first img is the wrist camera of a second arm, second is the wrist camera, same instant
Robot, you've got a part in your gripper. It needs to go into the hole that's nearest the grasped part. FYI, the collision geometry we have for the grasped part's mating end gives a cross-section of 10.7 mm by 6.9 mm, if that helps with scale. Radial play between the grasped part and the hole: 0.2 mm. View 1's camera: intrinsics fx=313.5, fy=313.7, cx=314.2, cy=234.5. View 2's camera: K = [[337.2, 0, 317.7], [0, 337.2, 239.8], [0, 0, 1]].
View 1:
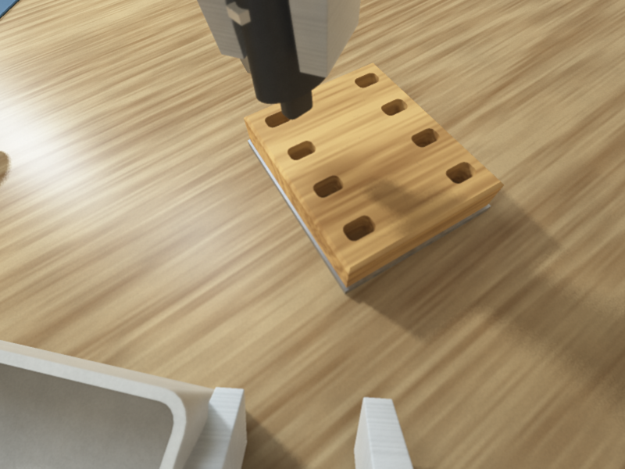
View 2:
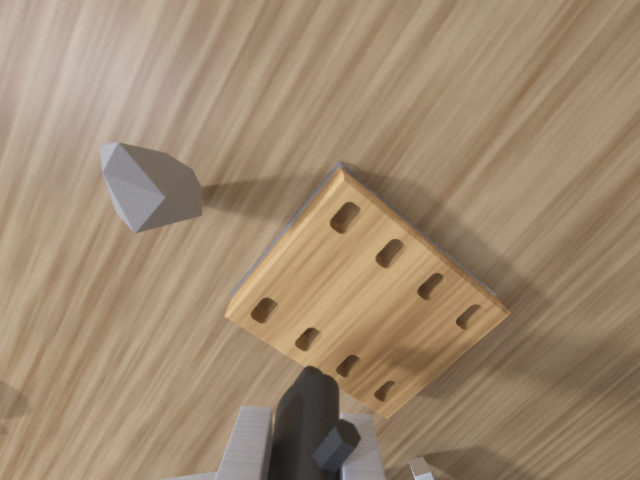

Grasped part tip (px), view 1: (297, 109)
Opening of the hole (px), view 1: (301, 150)
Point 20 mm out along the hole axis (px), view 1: (297, 109)
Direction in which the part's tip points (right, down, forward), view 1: [0.07, 0.47, 0.88]
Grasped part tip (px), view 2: (308, 378)
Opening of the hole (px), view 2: (308, 339)
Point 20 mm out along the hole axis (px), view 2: (308, 378)
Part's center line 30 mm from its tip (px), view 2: (302, 469)
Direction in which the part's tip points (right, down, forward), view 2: [0.02, -0.35, 0.94]
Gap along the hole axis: 20.1 mm
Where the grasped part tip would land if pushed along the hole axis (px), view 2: (308, 339)
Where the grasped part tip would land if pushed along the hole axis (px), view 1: (301, 150)
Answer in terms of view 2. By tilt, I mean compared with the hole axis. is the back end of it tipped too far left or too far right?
left
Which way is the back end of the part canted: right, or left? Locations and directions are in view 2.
It's canted left.
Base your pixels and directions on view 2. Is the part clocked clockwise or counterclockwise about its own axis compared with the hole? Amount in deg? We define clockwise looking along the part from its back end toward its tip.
Counterclockwise, 9.8°
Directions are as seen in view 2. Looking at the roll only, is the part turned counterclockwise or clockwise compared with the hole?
Counterclockwise
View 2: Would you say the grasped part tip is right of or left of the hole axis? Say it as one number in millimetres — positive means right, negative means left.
0.1
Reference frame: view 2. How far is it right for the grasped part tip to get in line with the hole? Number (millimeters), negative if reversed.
-0.1
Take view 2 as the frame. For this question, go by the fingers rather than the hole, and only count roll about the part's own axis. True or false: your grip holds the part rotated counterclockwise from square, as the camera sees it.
False
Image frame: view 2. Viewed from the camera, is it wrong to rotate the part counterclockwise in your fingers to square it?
No
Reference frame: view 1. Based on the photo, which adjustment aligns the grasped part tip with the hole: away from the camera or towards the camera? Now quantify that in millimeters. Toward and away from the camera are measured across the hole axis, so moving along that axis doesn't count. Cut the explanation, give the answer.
0.0 mm
